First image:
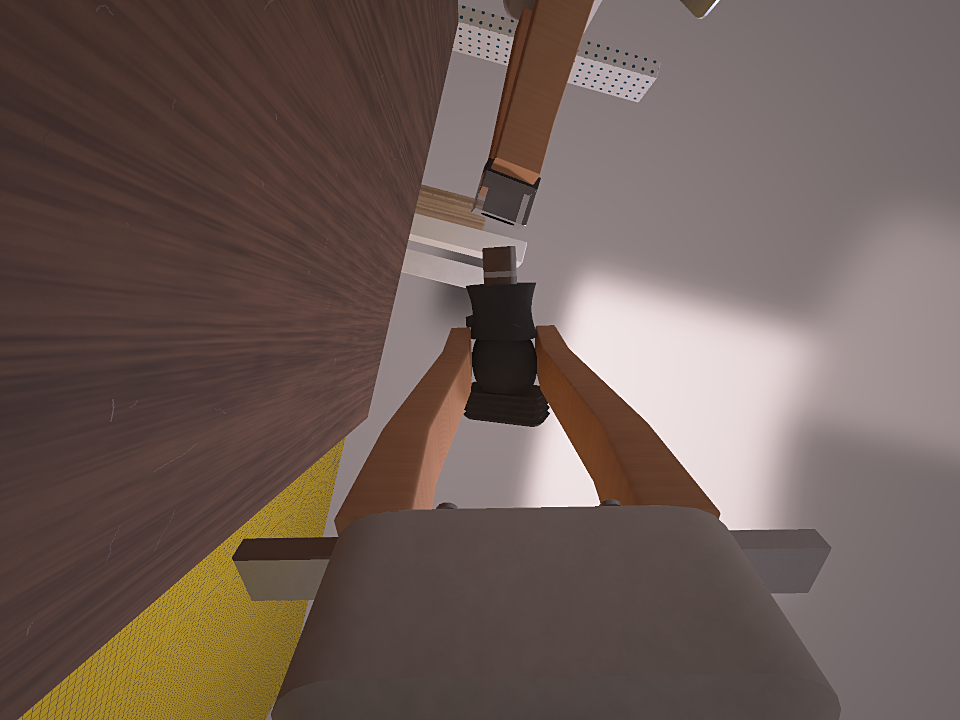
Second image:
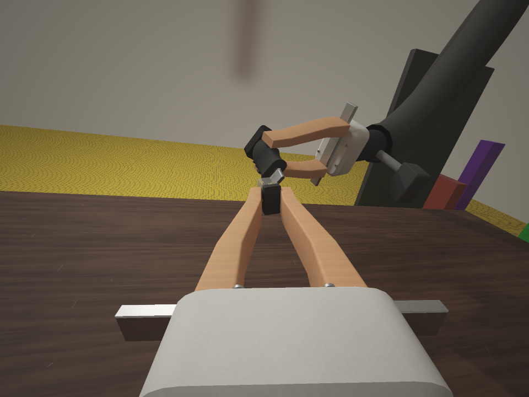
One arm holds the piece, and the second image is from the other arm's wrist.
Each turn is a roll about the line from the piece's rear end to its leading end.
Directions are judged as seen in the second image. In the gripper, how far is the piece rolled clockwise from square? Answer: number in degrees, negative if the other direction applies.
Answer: 24
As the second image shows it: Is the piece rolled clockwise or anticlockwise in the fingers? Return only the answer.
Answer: clockwise
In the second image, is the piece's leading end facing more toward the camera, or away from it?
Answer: toward
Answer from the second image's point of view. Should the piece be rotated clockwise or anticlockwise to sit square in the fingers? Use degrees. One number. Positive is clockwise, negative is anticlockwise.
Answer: -24
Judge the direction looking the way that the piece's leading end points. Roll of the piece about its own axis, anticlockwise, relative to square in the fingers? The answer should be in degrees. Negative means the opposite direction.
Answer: 24
